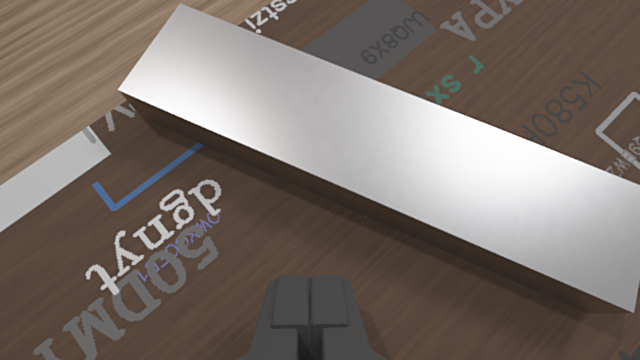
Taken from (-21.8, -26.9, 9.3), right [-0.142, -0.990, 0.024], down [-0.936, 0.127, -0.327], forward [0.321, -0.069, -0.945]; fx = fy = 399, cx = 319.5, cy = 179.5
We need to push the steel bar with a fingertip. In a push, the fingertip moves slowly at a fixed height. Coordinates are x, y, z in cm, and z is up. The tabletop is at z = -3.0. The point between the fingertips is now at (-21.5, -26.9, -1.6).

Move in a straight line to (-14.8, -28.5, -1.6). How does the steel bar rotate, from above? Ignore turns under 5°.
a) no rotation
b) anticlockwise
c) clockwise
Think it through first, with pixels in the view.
The push goes from (309, 306) to (330, 80).
In the view, it goes mostly up.
The center of mass is at (374, 151). Projected to the push's height, it's at (376, 145).
The push's line passes left of the center of mass.
Pushing up, left of the center of mass, turns it clockwise.
Answer: c
